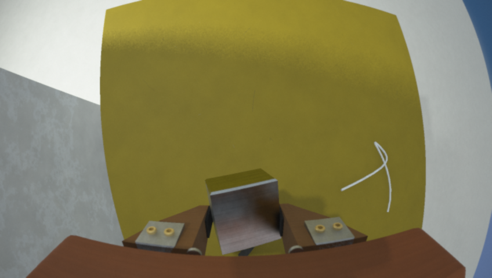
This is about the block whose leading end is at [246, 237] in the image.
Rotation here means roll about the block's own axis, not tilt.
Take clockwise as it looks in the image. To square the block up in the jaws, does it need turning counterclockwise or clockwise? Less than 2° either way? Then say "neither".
clockwise

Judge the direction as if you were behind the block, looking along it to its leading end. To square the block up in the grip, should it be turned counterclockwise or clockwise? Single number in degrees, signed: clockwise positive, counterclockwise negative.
16

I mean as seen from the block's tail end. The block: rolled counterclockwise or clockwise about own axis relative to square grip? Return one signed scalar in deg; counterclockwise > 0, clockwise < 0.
16
